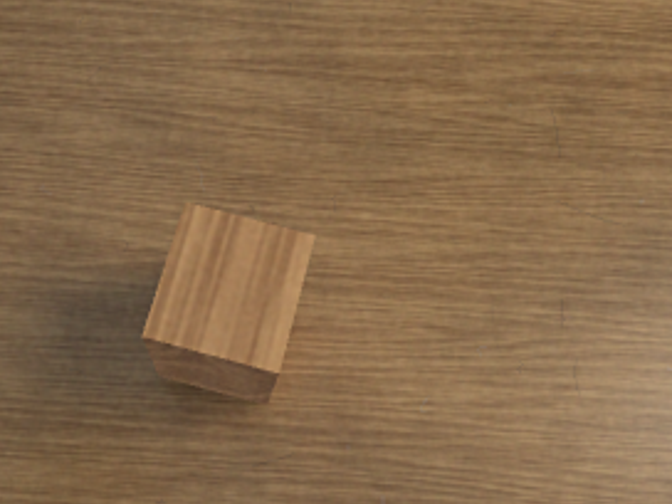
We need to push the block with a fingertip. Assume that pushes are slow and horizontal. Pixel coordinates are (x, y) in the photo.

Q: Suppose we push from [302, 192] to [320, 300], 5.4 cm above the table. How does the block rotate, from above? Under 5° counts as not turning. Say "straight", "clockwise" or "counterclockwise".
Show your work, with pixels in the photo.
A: In the photo, it goes mostly down.
The center of mass is at [229, 312]. Projected to the push's height, it's at [230, 293].
The push's line passes right of the center of mass.
Pushing down, right of the center of mass, turns it clockwise.
Answer: clockwise
